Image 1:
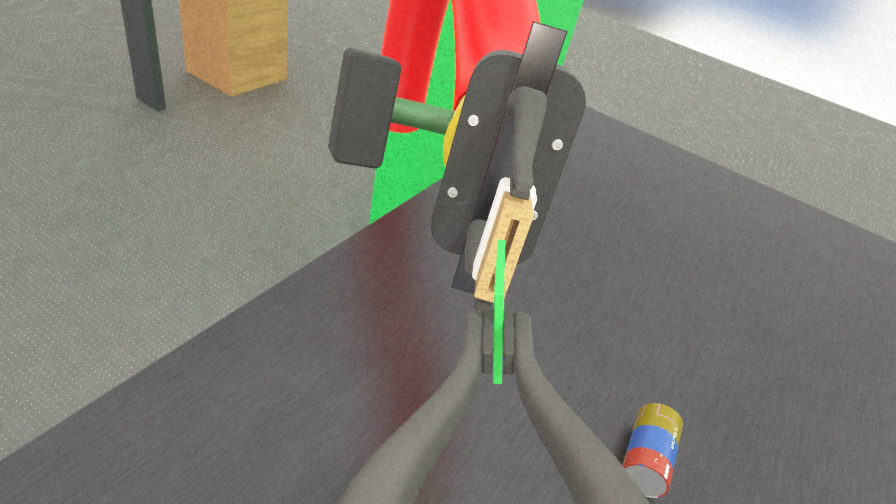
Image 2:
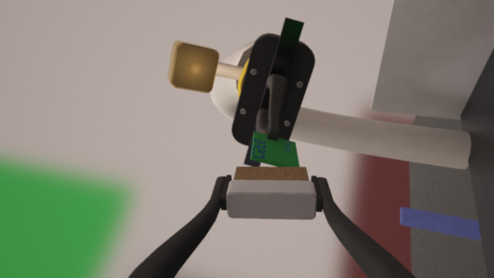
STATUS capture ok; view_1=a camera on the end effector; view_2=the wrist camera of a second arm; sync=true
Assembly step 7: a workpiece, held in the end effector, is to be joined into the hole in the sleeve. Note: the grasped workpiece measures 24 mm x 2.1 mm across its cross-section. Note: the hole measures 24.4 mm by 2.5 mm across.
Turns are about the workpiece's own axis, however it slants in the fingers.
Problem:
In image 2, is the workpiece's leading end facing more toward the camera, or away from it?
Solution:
Toward
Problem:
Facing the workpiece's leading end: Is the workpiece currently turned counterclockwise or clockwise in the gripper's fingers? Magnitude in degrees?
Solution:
0.0 deg
